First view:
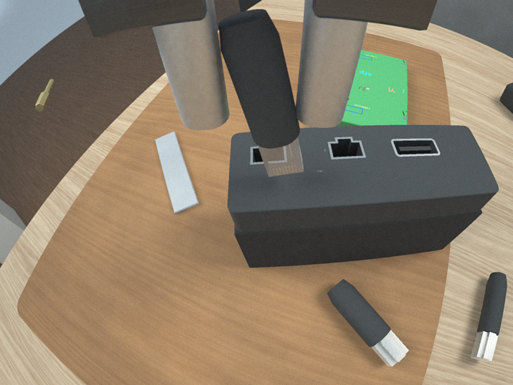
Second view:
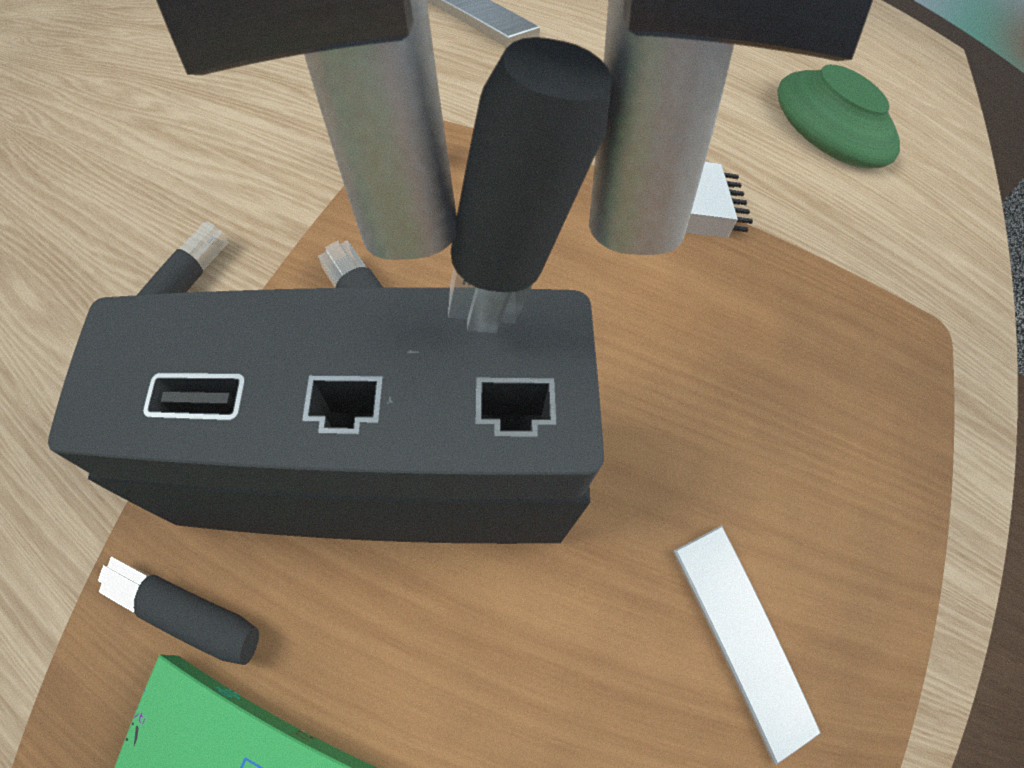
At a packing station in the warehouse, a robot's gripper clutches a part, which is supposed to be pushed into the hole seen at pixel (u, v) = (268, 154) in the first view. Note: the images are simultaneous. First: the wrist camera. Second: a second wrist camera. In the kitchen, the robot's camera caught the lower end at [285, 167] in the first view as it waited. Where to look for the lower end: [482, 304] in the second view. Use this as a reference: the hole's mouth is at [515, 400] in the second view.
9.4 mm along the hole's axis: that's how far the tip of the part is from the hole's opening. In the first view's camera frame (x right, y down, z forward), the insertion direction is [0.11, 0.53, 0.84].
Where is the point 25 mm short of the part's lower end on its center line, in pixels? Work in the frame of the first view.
[269, 107]
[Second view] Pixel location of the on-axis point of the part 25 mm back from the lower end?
[509, 217]
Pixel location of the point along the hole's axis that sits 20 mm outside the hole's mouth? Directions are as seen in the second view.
[523, 343]
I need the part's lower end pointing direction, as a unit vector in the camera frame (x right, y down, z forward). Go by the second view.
[-0.19, 0.35, 0.92]
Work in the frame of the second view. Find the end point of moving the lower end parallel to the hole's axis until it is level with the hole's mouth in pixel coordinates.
[482, 332]
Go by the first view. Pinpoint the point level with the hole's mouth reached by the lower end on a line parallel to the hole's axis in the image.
[286, 183]
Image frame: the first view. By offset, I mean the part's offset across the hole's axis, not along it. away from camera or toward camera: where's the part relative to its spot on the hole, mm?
toward camera, 14 mm
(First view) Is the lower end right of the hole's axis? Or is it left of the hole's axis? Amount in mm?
right, 6 mm
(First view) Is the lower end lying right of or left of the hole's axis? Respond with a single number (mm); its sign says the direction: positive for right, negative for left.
6
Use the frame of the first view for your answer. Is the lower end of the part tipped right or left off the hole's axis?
right
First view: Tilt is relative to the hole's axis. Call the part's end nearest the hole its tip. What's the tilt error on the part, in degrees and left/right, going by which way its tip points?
8° right
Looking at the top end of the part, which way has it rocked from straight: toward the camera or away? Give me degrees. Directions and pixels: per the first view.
Away from the camera, 6°
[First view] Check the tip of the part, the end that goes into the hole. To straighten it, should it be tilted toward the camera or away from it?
Away from it
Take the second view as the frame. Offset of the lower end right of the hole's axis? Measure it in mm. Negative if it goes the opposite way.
-7
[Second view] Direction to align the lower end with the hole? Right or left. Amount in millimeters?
right, 7 mm
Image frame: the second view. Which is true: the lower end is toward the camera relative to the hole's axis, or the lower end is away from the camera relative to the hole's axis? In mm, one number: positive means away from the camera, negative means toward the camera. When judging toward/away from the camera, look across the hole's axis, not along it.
14
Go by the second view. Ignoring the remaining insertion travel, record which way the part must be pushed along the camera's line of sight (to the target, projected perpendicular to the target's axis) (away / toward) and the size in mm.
Toward, 14 mm
